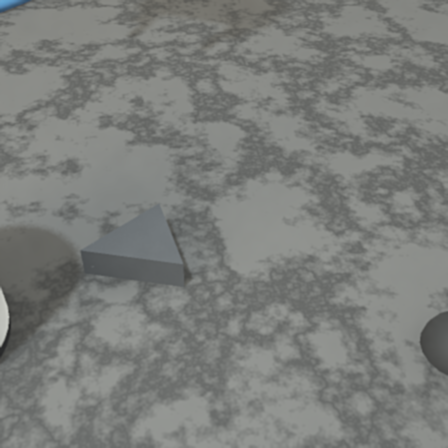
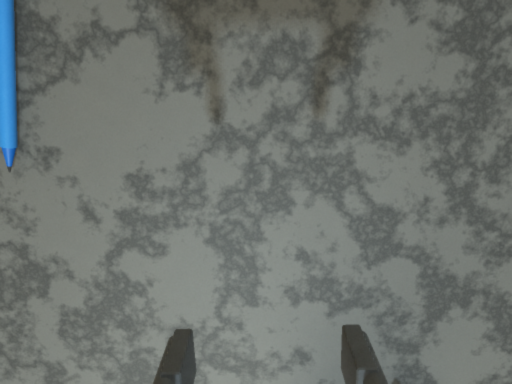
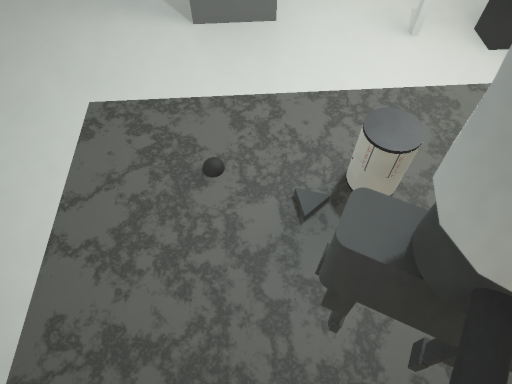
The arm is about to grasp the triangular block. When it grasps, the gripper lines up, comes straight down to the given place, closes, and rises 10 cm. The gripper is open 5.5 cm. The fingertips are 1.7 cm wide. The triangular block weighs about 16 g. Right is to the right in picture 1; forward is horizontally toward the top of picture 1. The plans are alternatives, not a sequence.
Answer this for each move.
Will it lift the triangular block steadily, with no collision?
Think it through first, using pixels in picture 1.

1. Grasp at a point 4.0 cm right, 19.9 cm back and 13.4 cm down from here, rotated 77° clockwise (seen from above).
Open fingertips: (133, 286) and (157, 213)
Their height above the table: 0.5 cm
Way in: clear.
The fingers overlap it by 1.1 cm from their tips.
Width at the pads: 4.2 cm
Once gripped, the pads press on it head-on.
Weight: about 16 g
Center of mass: (142, 249), 0.6 cm horizontally from the middle of where it's gripped
The pads can hold that.
Answer: Yes.

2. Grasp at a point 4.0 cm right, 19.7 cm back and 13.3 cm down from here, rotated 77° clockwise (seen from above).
Open fingertips: (134, 283) and (158, 210)
Their height above the table: 0.6 cm
Way in: clear.
The fingers overlap it by 1.0 cm from their tips.
Width at the pads: 4.2 cm
Once gripped, the pads press on it head-on.
Weight: about 16 g
Center of mass: (142, 249), 0.6 cm horizontally from the middle of where it's gripped
The pads can hold that.
Answer: Yes.

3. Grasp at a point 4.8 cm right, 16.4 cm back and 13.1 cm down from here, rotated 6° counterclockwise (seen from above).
Open fingertips: (120, 192) and (214, 209)
Their height above the table: 0.8 cm
Way in: clear.
Between the pads: nothing. They close 0.4 cm to the side of it.
Answer: No.

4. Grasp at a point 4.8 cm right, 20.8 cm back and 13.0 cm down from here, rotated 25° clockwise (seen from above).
Open fingertips: (126, 228) and (197, 285)
Their height above the table: 0.9 cm
Way in: clear.
The fingers overlap it by 0.7 cm from their tips.
Width at the pads: 4.1 cm
Once gripped, the pads press on it head-on.
Weight: about 16 g
Center of mass: (142, 249), 0.7 cm horizontally from the middle of where it's gripped
The pads can hold that.
Answer: Yes.

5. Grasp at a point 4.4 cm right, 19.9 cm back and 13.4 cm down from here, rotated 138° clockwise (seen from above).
Open fingertips: (101, 261) and (204, 235)
Their height above the table: 0.5 cm
Way in: a finger hits the triangular block at (85, 247).
Answer: No.
